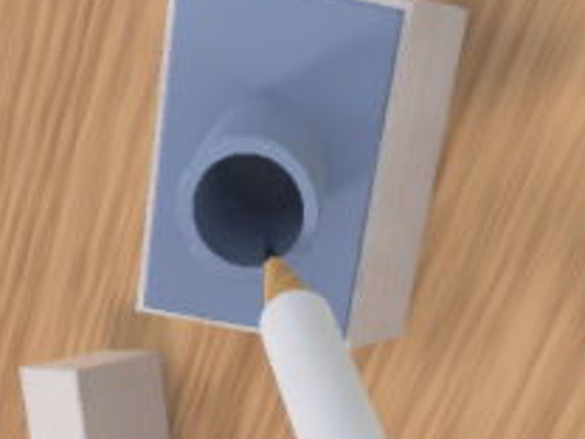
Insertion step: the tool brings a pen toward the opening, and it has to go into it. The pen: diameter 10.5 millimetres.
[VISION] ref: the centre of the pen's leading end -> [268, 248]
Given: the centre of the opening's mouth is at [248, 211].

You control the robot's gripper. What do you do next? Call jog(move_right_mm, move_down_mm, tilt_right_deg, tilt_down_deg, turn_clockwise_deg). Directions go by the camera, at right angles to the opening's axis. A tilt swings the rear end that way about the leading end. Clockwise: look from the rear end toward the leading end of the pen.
jog(-2.7, -5.5, -14, -16, 0)
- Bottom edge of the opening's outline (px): [251, 267]
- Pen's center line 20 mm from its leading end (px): [294, 318]
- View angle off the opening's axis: 12 degrees
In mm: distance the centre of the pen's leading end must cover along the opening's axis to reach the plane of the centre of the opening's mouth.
Unclear when looking along the axis: probably 0 to 18 mm. A look from the side would settle it.
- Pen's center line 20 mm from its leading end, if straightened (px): [258, 282]
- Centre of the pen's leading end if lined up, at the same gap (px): [248, 211]
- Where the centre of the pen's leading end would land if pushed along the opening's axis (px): [268, 248]
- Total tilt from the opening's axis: 21 degrees
